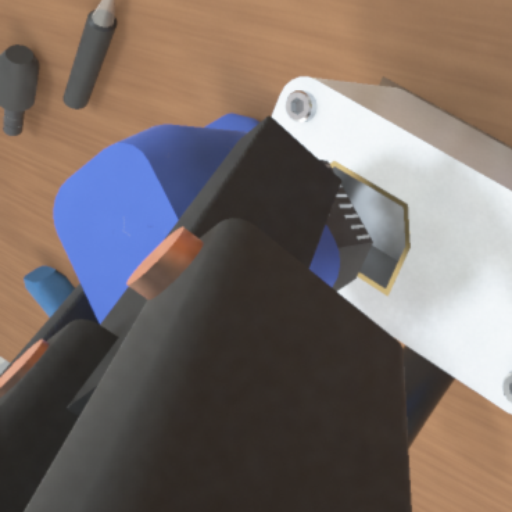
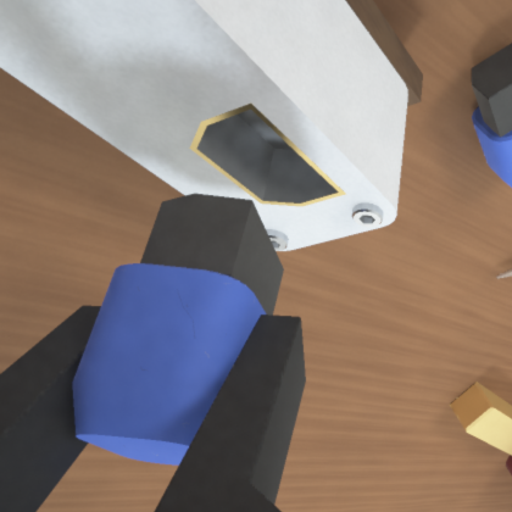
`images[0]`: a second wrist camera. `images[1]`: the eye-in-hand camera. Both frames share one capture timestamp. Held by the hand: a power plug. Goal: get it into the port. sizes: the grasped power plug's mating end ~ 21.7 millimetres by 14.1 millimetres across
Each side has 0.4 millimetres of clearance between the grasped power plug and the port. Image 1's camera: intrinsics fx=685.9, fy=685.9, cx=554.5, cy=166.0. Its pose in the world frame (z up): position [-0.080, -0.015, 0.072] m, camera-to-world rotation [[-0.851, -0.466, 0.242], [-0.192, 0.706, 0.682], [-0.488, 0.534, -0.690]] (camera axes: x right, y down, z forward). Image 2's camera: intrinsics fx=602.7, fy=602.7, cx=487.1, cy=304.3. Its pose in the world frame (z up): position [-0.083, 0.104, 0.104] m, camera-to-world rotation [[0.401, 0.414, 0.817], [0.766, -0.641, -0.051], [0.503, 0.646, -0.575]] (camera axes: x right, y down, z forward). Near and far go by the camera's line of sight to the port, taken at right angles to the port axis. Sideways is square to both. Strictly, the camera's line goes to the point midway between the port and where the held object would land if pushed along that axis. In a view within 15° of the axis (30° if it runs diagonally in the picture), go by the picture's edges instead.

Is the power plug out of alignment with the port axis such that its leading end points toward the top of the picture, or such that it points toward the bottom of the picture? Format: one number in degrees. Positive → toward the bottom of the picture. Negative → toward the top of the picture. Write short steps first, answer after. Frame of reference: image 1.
Leading end at (318, 224)
30 mm back along its center line: (164, 240)
If it were straight, that would be at (159, 256)
The difference has a component of 14.9 px toward the top of the picture
At about 8.48 px/mm, that's 14.9 / 8.48 = 1.8 mm
Its back end leans asin(1.8 / 30) = 3° that way, so its leading end points toward the bottom of the picture
So: 3
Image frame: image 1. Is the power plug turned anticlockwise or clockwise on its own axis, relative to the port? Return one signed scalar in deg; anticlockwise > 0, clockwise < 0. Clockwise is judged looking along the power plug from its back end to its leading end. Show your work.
Across its leading end, its midline runs from (287, 167) to (350, 283)
Matched to the port, that would run from (267, 191) to (371, 258)
So it's rolled about 29° clockwise
So: -29
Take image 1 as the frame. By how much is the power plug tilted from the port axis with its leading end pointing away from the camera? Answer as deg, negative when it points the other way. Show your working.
If it were straight, the power plug would be seen about 37° from end-on
It's seen about 35° from end-on
Its back end leans 37 - 35 = 2° nearer to the camera, so its leading end points further from the camera
So: 2
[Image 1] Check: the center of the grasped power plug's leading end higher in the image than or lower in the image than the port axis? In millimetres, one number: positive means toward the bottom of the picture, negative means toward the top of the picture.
-0.9
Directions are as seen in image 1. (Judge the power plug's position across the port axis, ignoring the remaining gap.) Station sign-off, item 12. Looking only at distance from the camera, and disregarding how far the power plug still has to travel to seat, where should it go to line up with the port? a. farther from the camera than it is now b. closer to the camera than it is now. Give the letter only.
a
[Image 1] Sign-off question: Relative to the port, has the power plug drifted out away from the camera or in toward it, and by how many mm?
In toward the camera, 3.4 mm
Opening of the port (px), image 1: (352, 222)
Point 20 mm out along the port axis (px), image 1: (277, 238)
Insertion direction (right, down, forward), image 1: [0.30, -0.05, 0.95]
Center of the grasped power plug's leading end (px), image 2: (225, 232)
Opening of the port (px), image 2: (264, 165)
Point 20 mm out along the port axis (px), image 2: (241, 265)
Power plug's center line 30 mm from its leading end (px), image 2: (171, 414)
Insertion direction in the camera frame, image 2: [0.01, -0.89, 0.45]
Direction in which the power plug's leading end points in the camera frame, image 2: [0.07, -0.91, 0.42]
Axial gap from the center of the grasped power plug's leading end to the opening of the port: 14.2 mm
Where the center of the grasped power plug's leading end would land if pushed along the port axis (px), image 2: (242, 162)
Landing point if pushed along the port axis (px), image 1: (367, 214)
